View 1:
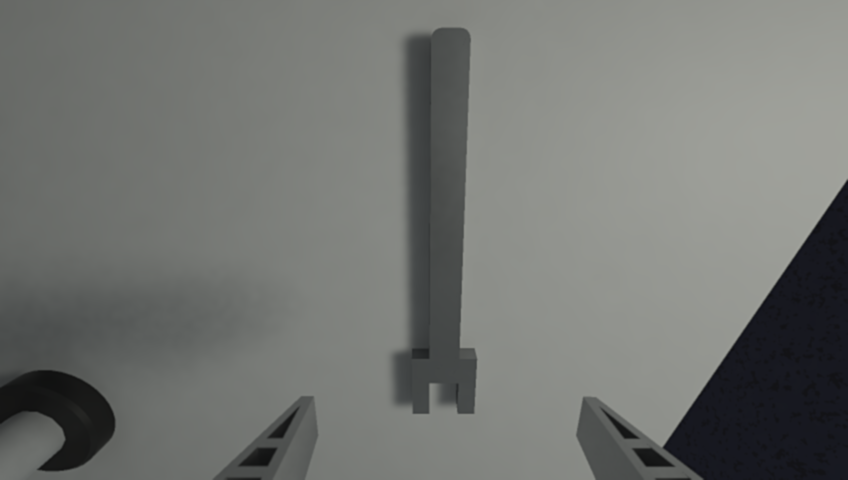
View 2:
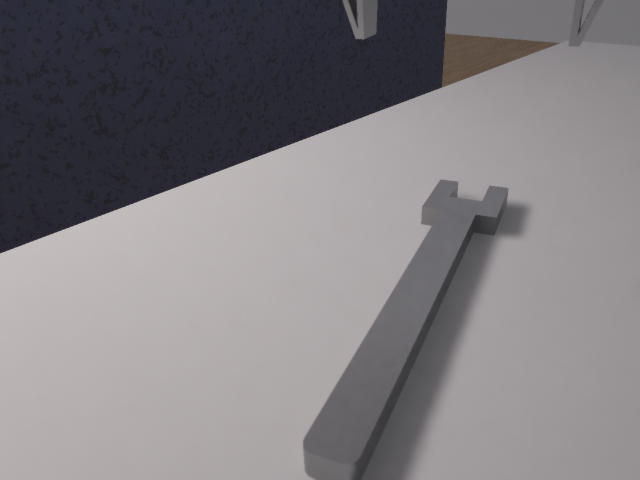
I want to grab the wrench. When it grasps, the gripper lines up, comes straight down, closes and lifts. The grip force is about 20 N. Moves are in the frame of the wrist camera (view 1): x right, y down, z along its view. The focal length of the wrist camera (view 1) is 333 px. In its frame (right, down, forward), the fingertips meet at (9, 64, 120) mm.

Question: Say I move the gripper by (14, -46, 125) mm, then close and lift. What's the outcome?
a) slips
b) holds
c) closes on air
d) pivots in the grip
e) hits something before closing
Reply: b

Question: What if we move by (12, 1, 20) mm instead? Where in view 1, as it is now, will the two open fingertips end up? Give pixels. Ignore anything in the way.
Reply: (360, 392) and (585, 393)

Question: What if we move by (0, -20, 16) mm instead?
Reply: (328, 346) and (561, 347)

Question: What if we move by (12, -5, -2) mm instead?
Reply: (348, 403) and (615, 404)

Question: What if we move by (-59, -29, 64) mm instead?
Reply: (247, 302) and (419, 302)

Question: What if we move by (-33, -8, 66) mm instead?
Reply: (294, 339) and (464, 340)

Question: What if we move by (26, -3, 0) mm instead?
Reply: (389, 408) and (652, 408)

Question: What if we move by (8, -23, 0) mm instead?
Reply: (338, 352) and (601, 353)
